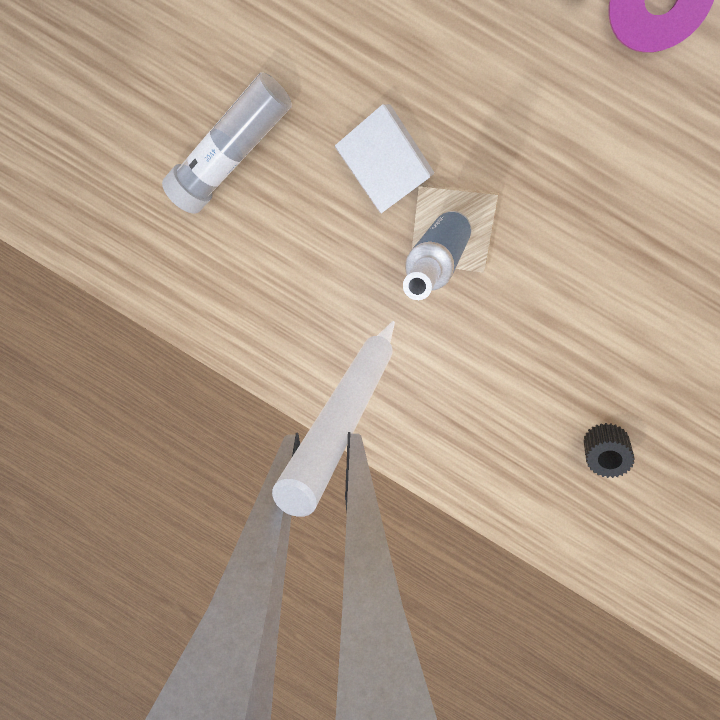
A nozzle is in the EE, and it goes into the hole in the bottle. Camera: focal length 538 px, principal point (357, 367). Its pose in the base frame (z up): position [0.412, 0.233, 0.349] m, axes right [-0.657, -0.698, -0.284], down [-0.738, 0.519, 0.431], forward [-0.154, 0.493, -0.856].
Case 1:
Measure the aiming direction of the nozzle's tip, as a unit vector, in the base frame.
[0.02, 0.02, -1.00]
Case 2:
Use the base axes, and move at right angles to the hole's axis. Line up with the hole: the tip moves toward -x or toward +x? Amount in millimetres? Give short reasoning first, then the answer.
Move to the right ≈ 1.5 mm, along [-0.69, -0.73, 0.00]
Move toward the bottom of the picture ≈ -1.9 mm, along [-0.73, 0.69, 0.00]
x: 1.5 × -0.69 + -1.9 × -0.73 = 0.4 mm
Answer: 0.4 mm +x
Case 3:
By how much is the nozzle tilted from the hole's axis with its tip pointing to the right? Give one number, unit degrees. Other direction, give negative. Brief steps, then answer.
Tip at (393, 322)
50 mm back along its center line: (358, 383)
If it were straight, that would be at (354, 383)
The difference has a component of 3.6 px to the right
At about 3.26 px/mm, that's 3.6 / 3.26 = 1.1 mm
Its tail end leans asin(1.1 / 50) = 1° that way, so its tip points to the left
Answer: -1
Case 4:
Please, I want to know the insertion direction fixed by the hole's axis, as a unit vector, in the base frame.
[0.00, 0.00, -1.00]
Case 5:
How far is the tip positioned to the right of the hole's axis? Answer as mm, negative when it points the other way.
-1.5
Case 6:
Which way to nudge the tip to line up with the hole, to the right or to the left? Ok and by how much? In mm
1.5 mm right
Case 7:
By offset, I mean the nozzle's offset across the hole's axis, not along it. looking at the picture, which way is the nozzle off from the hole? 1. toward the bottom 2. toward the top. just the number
1
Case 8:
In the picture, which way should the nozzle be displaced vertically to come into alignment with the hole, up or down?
Up
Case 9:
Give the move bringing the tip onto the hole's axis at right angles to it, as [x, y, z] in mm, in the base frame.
[0.3, -2.4, 0.0]
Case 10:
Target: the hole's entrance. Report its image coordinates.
(417, 286)
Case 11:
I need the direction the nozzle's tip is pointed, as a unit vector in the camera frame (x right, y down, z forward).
[0.26, -0.43, 0.86]
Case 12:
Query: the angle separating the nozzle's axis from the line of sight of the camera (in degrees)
25
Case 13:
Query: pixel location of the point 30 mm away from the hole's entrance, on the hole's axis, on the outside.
(402, 309)
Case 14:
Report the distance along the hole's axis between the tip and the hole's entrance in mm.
39.9 mm
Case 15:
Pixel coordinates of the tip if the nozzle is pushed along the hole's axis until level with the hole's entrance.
(413, 290)
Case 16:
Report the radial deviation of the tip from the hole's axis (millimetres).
2.4
